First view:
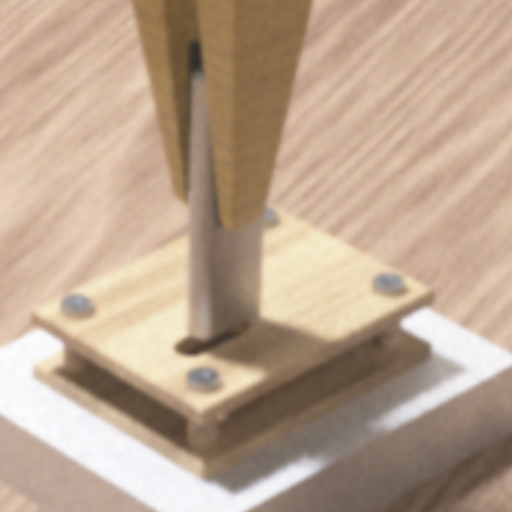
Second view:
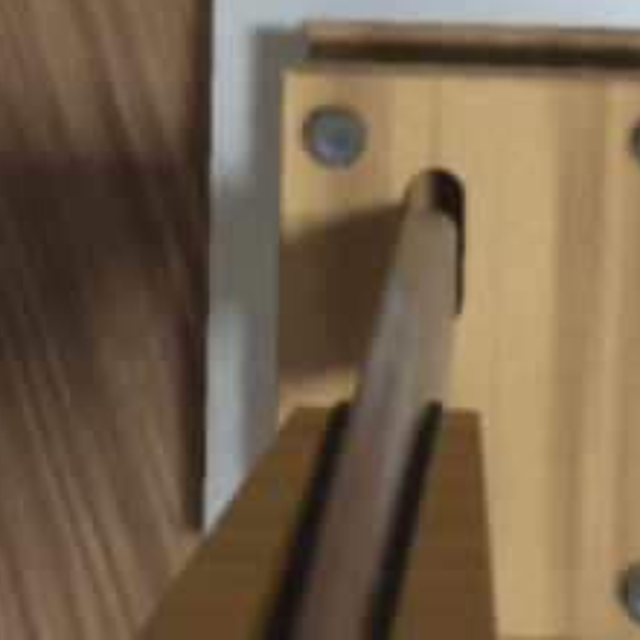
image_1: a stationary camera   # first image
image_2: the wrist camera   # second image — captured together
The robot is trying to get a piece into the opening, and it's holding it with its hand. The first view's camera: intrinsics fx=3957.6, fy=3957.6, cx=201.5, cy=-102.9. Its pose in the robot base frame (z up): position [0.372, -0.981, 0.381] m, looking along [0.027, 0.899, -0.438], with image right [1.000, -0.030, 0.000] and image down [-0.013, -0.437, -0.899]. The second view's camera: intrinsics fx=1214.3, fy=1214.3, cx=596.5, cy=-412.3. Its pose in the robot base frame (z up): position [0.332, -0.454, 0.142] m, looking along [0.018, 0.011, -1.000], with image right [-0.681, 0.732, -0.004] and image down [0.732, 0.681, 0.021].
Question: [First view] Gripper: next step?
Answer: Shift the piece 1.9 mm left and 1.4 mm toward the camera. Then push it straight in.
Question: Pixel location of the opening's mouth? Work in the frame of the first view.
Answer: (212, 336)
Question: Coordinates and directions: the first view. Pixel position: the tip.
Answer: (223, 325)
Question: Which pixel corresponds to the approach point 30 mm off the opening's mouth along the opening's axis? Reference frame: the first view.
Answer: (212, 180)
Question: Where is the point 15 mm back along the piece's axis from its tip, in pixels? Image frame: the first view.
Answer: (225, 246)
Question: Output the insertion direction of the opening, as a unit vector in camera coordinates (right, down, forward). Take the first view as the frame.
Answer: [0.00, 0.90, 0.44]
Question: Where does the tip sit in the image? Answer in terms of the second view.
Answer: (427, 281)
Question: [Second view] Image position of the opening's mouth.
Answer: (433, 248)
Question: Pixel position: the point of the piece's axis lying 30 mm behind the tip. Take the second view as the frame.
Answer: (368, 551)
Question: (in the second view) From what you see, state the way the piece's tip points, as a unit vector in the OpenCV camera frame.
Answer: [0.00, -0.06, 1.00]
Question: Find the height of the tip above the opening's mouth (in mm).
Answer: 1.3 mm
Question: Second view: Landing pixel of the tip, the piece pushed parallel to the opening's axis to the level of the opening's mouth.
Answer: (429, 272)
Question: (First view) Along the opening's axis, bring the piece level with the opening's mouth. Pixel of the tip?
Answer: (223, 332)
